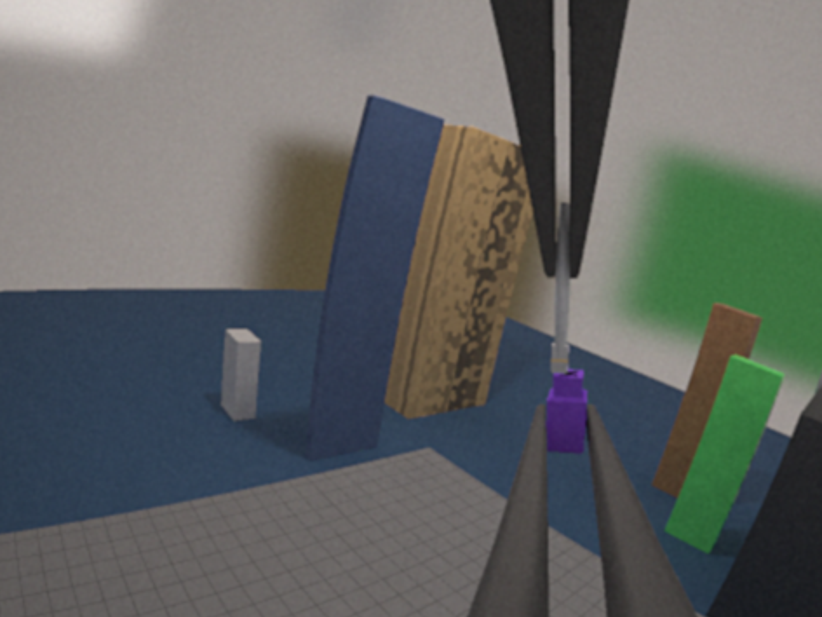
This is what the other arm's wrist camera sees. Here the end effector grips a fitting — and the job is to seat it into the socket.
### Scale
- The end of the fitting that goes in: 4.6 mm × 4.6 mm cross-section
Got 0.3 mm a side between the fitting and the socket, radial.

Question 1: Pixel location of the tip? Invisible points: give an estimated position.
[559, 371]

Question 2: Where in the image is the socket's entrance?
[568, 373]

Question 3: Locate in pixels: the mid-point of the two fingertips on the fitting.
[562, 275]

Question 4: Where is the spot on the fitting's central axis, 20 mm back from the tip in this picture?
[562, 304]

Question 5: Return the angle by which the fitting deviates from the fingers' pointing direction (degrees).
20

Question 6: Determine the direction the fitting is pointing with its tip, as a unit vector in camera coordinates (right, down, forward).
[-0.03, 0.99, 0.14]

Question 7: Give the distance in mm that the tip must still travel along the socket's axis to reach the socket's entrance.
1.1 mm

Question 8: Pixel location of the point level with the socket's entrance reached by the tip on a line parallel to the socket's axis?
[559, 375]

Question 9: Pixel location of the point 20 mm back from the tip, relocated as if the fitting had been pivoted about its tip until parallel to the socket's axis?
[561, 304]

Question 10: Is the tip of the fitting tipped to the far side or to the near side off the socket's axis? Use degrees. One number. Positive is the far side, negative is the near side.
-5

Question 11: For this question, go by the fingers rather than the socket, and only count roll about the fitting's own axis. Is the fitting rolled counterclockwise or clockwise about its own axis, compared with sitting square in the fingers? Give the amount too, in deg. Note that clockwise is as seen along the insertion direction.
Unclear from this view: probably between 39 deg clockwise and 13 deg counterclockwise. A closer look or another angle would help.

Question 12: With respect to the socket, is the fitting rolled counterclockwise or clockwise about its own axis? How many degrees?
Can't tell exactly from this view: probably between 16 deg clockwise and 35 deg counterclockwise. I'd look again from closer, or from another side.

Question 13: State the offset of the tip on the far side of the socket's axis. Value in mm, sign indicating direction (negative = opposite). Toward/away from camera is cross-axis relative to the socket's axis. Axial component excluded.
-2.9

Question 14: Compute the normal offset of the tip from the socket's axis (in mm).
3.9
